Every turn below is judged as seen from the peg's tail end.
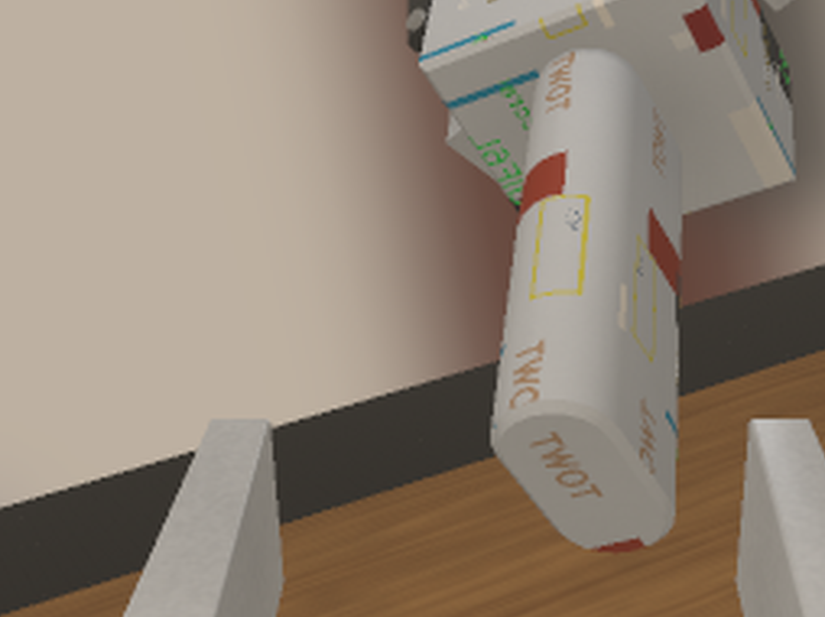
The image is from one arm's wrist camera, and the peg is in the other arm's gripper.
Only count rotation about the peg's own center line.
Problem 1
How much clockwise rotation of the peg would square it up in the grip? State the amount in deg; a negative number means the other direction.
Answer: +19

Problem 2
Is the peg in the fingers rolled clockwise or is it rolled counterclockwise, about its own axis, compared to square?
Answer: counterclockwise
